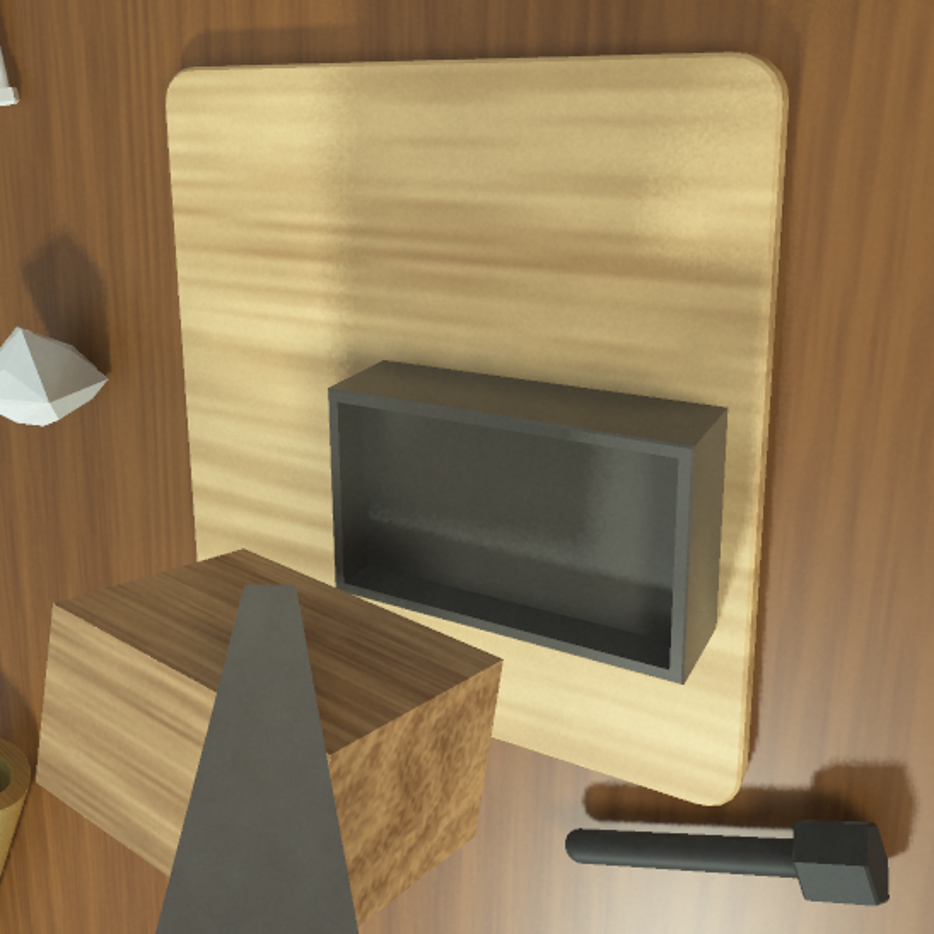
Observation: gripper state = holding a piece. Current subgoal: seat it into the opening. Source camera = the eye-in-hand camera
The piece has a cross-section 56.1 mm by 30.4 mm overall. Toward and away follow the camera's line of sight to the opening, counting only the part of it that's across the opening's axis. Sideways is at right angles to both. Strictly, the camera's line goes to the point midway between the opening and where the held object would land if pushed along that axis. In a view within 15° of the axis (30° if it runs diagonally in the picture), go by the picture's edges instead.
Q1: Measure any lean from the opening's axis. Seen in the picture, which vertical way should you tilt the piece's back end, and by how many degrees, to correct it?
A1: Down, 11.2°

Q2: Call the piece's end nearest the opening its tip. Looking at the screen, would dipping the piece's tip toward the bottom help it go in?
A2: No

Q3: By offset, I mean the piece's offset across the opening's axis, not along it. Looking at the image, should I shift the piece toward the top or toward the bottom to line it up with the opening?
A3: Shift it toward the top of the image.

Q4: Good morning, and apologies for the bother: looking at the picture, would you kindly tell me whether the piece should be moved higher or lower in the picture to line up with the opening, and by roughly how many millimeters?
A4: Higher, by 2.9 mm

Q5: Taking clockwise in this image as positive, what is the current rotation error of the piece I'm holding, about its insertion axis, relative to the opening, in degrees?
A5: +4.3°

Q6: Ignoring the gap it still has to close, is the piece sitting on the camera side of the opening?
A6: No

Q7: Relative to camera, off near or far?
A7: Far
